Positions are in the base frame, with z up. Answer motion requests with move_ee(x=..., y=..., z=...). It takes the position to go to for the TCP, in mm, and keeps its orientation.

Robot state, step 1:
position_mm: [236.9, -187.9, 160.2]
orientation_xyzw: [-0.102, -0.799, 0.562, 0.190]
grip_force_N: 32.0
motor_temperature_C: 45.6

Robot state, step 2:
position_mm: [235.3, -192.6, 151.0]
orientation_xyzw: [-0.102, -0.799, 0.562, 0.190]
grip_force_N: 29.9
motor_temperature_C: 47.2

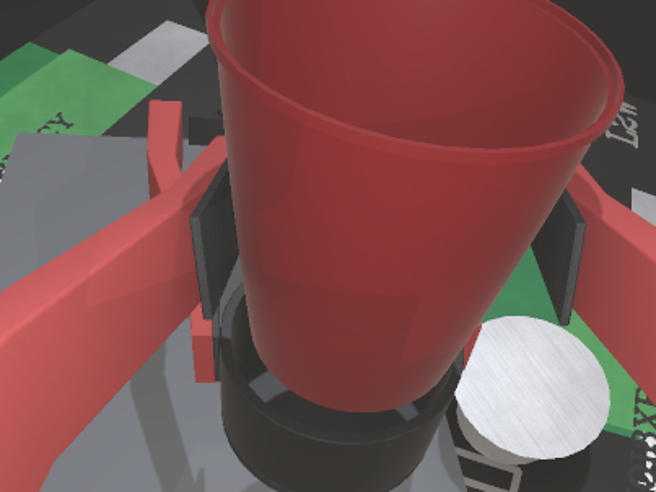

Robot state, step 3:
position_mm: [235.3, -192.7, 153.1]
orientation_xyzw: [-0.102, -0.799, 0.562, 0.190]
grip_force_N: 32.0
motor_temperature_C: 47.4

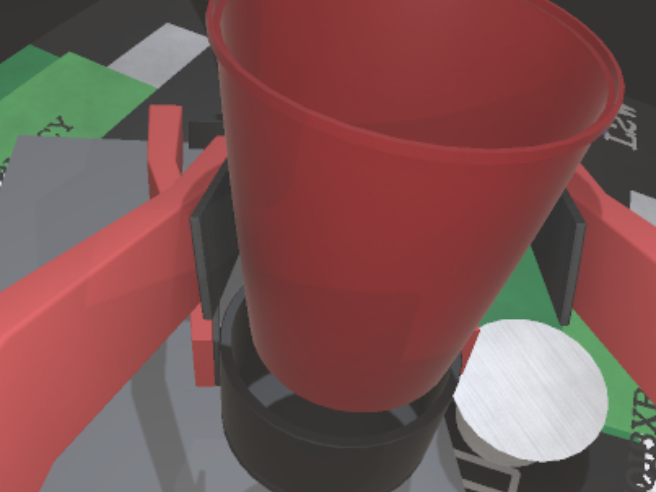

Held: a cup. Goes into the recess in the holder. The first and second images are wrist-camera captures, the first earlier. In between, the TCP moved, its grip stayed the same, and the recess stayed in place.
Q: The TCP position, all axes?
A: [235.3, -192.7, 153.1]
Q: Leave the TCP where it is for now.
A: move_ee(x=235.3, y=-192.7, z=153.1)
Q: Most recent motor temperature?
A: 47.4 C
